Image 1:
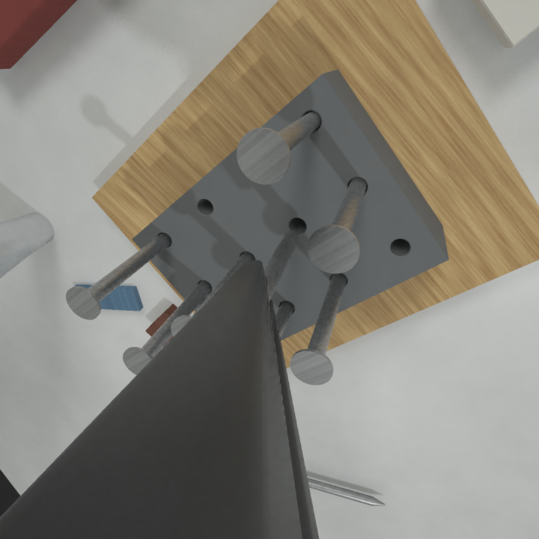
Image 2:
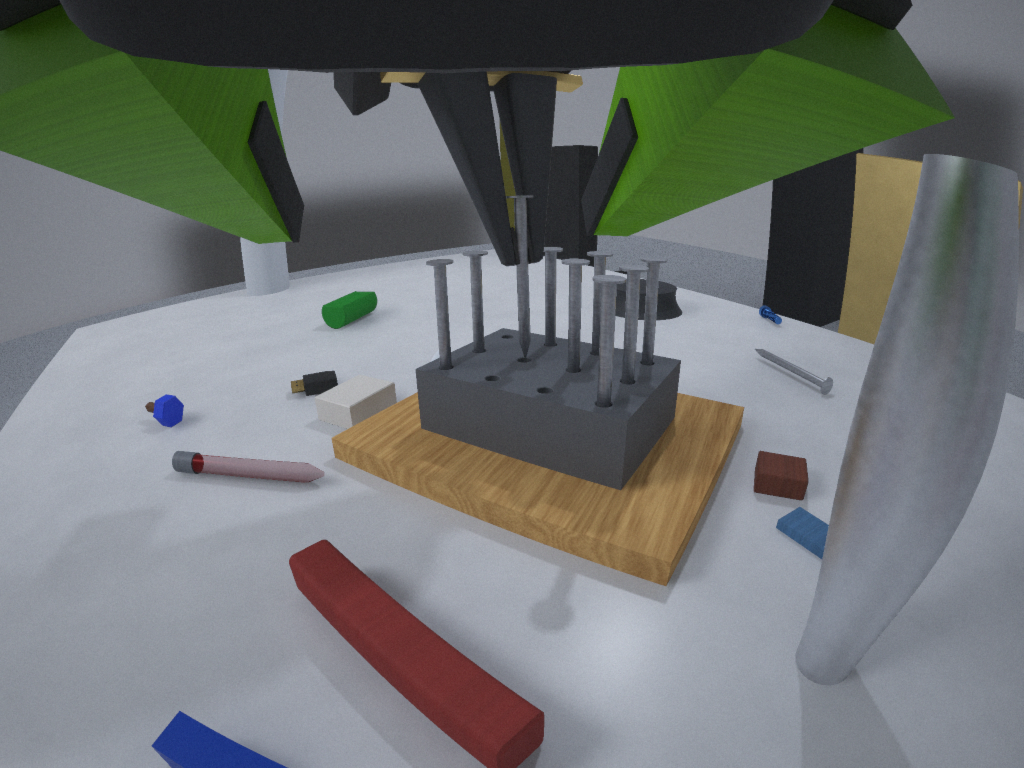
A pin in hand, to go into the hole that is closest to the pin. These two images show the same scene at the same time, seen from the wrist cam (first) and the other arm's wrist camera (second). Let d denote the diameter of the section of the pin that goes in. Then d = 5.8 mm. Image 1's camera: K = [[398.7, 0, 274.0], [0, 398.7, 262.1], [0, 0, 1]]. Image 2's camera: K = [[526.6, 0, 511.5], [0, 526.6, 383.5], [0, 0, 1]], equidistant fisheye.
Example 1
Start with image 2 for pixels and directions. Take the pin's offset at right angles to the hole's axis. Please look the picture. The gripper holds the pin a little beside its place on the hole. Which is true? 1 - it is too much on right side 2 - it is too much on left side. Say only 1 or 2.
1
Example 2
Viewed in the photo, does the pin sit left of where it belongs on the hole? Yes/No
No
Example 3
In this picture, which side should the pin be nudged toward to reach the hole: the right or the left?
It should be nudged toward the left.
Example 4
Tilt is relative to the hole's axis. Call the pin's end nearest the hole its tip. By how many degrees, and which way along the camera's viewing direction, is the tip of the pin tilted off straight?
2° toward the camera
